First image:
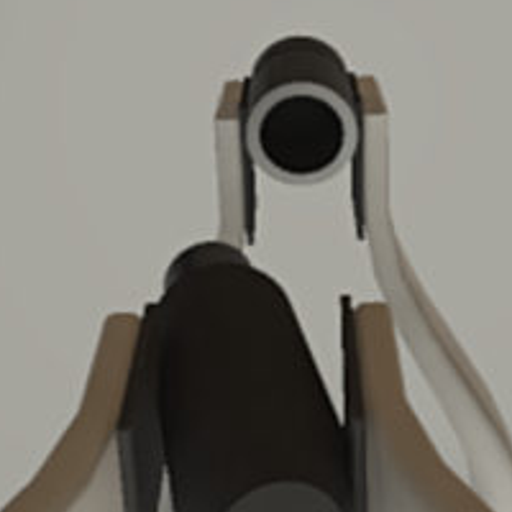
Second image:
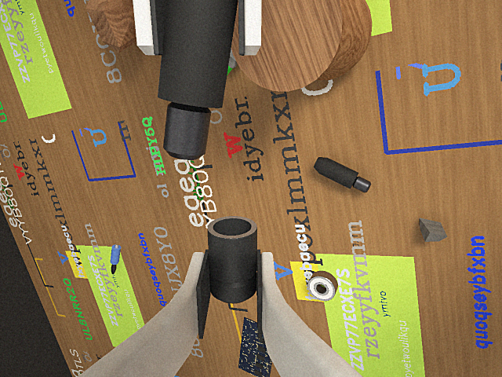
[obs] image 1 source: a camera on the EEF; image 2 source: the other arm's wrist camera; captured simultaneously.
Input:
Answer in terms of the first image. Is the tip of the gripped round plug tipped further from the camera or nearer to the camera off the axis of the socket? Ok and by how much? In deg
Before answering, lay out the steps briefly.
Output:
Tip at [208, 278]
30 mm back along its center line: [243, 405]
If it were straight, that would be at [189, 427]
The difference has a component of 20.1 px nearer to the camera
At about 8.92 px/mm, that's 20.1 / 8.92 = 2.3 mm
Its rear end leans asin(2.3 / 30) = 4° that way, so its tip points further from the camera
So: 4° further
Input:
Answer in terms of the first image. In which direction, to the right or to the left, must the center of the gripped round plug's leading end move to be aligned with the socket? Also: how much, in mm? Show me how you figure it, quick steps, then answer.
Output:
Tip at [208, 278], socket at [301, 135]
Gap along the axis ≈ 24.7 mm
Pushed straight in, it lands at [218, 194]
Its miss has a component of 80.7 px to the left
Scale that way ≈ 7.3 px/mm
Offset = 80.7 / 7.3 = 11.1 mm
So: 11.1 mm right
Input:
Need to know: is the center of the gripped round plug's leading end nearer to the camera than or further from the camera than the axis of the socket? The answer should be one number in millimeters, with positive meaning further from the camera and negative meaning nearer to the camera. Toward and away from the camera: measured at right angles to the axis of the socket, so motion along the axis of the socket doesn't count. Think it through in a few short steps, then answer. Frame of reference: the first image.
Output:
The first image: tip at [208, 278], socket at [301, 135]
The second image: tip at [183, 156], socket at [232, 226]
Let g be the gap along the axis, d the offset away from the first image's camera, and s the offset to the right in the first image
s ≈ -11.1 mm
In the first image it looks 16.6 mm out along the axis: 0.36 g + 0.93 d + 0.09 s = 16.6
In the second image it looks 18.7 mm out along the axis: 0.89 g - 0.44 d - 0.07 s = 18.7
Solving: g = 24.8 mm, d = 9.3 mm
So: 9.3
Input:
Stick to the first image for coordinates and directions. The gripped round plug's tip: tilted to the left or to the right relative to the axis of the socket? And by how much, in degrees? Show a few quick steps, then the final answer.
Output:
Tip at [208, 278]
30 mm back along its center line: [243, 405]
If it were straight, that would be at [189, 427]
The difference has a component of 52.3 px to the right
At about 10.48 px/mm, that's 52.3 / 10.48 = 5.0 mm
Its rear end leans asin(5.0 / 30) = 10° that way, so its tip points to the left
So: 10° left
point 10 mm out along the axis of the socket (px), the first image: [303, 163]
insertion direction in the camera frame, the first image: [-0.04, -0.34, 0.94]
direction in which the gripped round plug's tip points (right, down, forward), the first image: [-0.21, -0.27, 0.94]
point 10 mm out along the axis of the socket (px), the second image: [231, 196]
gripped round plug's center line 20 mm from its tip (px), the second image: [193, 77]
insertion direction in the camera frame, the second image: [0.00, 0.93, 0.36]
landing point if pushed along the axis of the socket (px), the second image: [189, 239]
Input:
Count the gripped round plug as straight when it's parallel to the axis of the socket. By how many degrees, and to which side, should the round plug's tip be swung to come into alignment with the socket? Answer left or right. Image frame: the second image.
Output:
10 degrees, right
